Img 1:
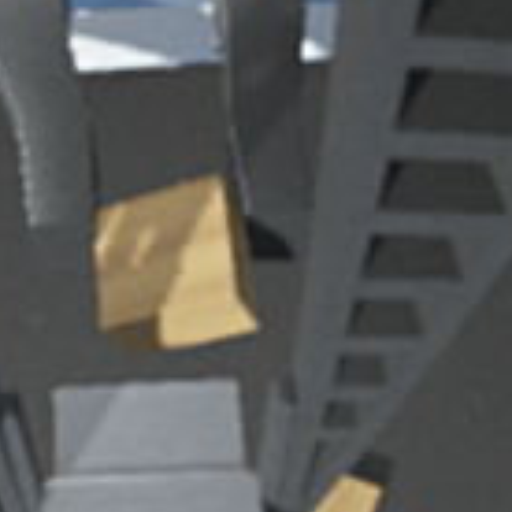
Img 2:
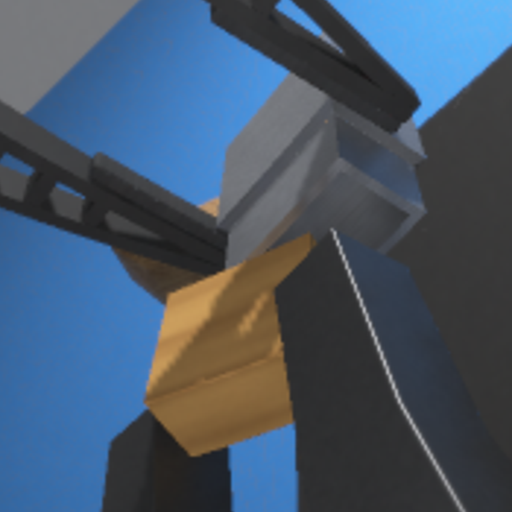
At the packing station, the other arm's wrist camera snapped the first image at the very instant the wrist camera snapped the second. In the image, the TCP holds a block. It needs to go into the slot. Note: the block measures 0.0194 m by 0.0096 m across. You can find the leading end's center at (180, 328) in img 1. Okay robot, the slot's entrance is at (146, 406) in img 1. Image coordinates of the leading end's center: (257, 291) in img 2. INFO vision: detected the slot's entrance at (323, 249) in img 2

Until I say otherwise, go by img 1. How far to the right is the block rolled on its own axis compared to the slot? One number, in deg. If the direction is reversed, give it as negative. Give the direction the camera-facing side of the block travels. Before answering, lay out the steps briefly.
Across its leading end, its midline runs from (116, 345) to (247, 312)
Matched to the slot, that would run from (109, 332) to (251, 326)
So it's rolled about 23° to the left
=> -23
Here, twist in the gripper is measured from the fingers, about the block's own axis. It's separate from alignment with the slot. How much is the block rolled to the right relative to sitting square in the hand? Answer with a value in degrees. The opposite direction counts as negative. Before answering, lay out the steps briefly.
Across its leading end, its midline runs from (116, 345) to (247, 312)
Square in the fingers, that would run from (109, 332) to (251, 326)
So it's rolled about 23° to the left
=> -23
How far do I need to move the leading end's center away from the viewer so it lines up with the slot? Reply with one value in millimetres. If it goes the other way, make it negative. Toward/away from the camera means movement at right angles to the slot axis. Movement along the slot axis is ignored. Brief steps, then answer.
Img 1: leading end at (180, 328), slot at (146, 406)
Img 2: leading end at (257, 291), slot at (323, 249)
Let g be the gap along the axis, d the offset away from img 1's camera, and s the offset to the right in img 1
s ≈ 5.4 mm
In img 1 it looks 10.5 mm out along the axis: 0.91 g - 0.42 d + 0.01 s = 10.5
In img 2 it looks 4.6 mm out along the axis: 0.56 g + 0.57 d + 0.6 s = 4.6
Solving: g = 8.7 mm, d = -6.1 mm
=> 6.1
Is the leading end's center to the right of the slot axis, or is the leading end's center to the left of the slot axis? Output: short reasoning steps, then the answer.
Leading end at (180, 328), slot at (146, 406)
Gap along the axis ≈ 8.6 mm
Pushed straight in, it lands at (185, 385)
Its miss has a component of 39.9 px to the right
Scale that way ≈ 7.35 px/mm
Offset = 39.9 / 7.35 = 5.4 mm
=> Right
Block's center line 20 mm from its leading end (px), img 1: (169, 211)
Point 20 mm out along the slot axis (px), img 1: (138, 285)
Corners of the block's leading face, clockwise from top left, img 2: (169, 293), (309, 231), (347, 287), (209, 345)
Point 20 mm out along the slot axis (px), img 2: (329, 347)
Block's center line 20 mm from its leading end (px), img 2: (248, 402)
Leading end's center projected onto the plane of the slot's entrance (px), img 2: (259, 252)
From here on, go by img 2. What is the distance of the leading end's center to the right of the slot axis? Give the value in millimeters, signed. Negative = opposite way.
-8.2
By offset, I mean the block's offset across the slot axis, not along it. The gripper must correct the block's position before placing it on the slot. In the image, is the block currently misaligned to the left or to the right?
To the left
